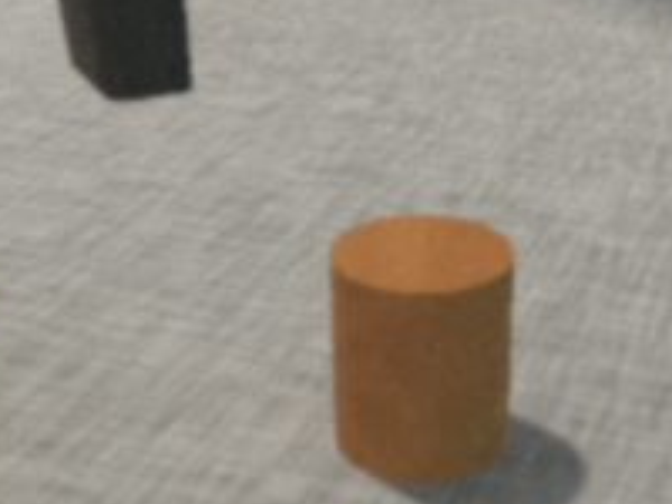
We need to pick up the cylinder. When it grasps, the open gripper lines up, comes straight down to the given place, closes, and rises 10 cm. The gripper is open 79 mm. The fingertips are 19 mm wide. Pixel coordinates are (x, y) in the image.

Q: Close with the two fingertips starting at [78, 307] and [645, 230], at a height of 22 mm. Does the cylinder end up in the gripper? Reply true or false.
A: true
